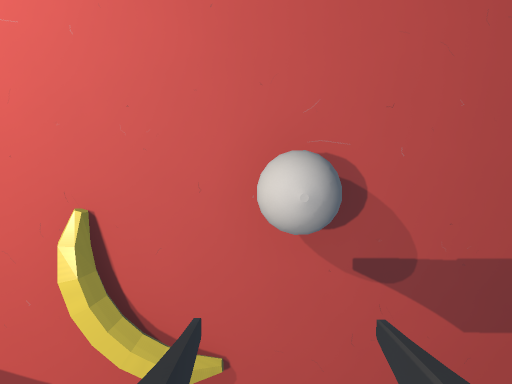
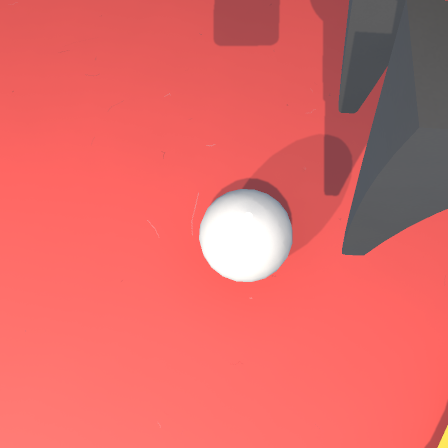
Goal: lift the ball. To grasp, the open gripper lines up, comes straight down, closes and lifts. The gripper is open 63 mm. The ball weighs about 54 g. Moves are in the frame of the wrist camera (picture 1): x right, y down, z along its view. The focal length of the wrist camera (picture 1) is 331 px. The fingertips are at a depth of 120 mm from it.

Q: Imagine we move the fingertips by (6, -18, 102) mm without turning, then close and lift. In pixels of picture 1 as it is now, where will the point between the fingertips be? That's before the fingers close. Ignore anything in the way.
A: (283, 237)

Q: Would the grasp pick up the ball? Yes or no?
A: No

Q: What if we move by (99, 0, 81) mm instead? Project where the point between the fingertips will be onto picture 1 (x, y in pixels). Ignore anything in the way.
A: (438, 272)

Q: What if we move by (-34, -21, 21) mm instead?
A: (202, 257)

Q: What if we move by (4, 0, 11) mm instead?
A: (295, 315)

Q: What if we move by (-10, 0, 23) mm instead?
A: (260, 305)
